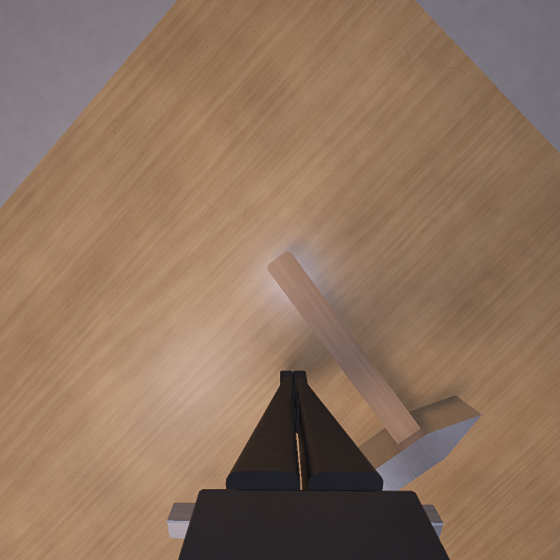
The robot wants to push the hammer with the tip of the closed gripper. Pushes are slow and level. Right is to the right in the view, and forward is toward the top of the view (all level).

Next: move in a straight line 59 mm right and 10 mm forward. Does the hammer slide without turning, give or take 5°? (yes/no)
no

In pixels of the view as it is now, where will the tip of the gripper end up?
[376, 367]

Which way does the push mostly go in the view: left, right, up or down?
right

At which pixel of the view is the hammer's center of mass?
[402, 433]

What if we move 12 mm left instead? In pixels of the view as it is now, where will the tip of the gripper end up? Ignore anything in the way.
[276, 380]

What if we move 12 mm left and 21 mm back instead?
[275, 409]
